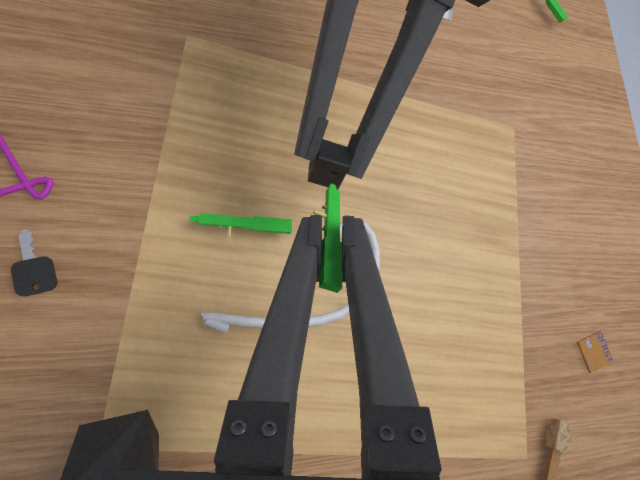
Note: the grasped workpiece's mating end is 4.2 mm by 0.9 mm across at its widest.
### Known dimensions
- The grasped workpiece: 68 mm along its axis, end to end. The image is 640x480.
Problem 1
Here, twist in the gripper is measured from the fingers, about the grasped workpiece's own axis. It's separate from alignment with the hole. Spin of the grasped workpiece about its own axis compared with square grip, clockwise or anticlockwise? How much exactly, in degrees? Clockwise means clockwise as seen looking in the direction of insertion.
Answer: Can't tell exactly from this view: somewhere between 45 degrees clockwise and 5 degrees clockwise. I'd look again from closer, or from another side.

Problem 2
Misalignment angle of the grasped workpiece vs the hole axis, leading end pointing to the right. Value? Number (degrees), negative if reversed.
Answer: 0

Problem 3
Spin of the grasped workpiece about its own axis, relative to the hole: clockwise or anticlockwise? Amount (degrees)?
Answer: Unclear from this view: somewhere between 37 degrees clockwise and 4 degrees anticlockwise. A closer look or another angle would help.

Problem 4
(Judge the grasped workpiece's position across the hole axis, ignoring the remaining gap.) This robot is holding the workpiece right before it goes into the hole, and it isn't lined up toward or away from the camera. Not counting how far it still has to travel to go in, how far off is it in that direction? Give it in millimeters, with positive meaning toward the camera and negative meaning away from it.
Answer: -1.9 mm

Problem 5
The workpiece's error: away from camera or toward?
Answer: Away from the camera.

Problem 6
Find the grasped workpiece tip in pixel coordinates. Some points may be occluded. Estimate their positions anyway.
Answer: (333, 184)

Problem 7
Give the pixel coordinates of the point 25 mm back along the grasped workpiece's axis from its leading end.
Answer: (332, 217)

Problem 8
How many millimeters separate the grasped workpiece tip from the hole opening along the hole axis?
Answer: 7.6 mm

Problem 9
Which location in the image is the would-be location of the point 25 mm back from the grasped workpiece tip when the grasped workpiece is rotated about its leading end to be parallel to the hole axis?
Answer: (332, 217)

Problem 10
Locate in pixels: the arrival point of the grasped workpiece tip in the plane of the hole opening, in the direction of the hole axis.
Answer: (333, 175)
